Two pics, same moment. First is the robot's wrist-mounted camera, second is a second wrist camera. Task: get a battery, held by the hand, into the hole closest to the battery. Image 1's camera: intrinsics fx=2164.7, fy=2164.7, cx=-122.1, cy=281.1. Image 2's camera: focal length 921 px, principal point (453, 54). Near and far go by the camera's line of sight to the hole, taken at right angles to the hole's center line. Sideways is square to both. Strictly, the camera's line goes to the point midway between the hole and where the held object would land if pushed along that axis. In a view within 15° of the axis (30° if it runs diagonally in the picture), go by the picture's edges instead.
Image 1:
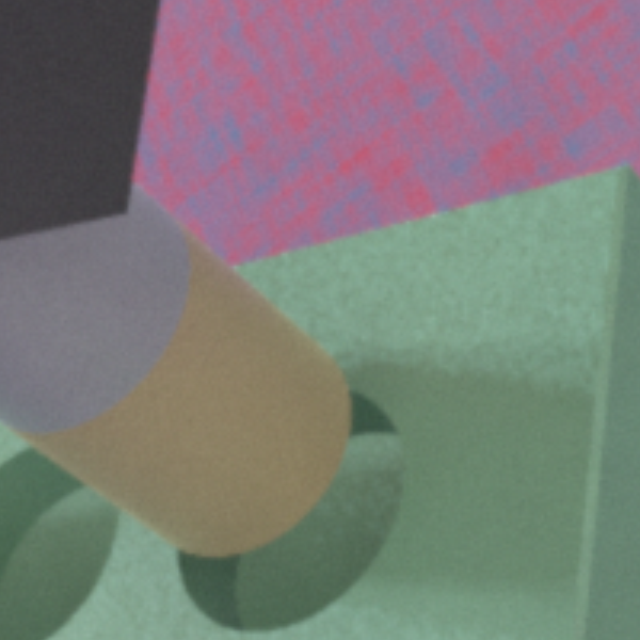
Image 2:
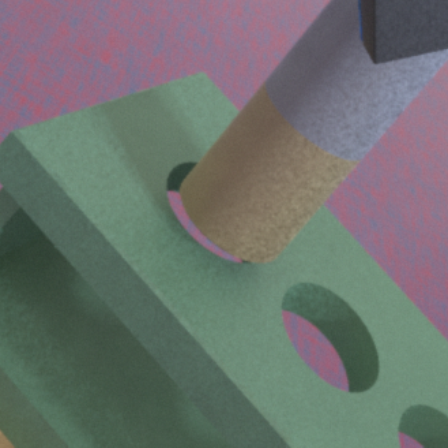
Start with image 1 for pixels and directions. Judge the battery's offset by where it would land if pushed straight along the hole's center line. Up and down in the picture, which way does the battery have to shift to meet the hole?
Down
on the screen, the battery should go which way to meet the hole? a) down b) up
a
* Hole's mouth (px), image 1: (286, 507)
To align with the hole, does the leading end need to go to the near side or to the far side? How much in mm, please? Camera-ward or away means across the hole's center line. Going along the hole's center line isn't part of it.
Near side, 3.5 mm
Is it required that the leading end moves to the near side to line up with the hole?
Yes
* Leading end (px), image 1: (243, 444)
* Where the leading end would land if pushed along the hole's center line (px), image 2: (218, 231)
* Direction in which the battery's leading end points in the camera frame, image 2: [-0.64, 0.74, 0.20]
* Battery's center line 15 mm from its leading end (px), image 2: (307, 127)
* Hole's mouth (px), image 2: (220, 211)
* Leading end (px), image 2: (230, 219)
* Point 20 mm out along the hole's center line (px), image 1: (60, 334)
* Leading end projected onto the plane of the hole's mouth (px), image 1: (266, 462)
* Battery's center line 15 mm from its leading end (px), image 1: (94, 325)
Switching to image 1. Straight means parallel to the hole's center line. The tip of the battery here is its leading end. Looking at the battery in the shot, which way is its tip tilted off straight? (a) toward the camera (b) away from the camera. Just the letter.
b
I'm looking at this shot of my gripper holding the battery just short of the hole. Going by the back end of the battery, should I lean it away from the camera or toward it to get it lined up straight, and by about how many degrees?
Away from the camera, 6°
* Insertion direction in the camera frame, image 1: [0.68, 0.50, 0.53]
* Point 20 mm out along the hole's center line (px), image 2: (326, 103)
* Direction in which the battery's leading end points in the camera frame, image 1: [0.63, 0.47, 0.62]
